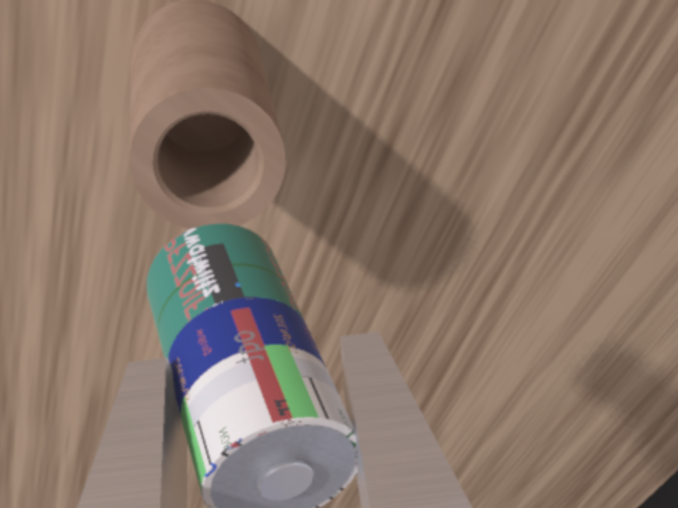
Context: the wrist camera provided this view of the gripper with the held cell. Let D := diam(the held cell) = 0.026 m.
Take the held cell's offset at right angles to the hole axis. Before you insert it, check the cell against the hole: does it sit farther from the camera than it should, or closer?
Closer
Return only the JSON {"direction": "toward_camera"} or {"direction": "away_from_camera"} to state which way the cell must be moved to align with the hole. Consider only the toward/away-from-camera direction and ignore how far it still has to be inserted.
{"direction": "away_from_camera"}
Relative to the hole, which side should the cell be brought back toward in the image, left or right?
Right
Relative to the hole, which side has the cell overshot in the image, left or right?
Left
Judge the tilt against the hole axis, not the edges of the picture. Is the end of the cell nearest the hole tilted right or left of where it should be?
left
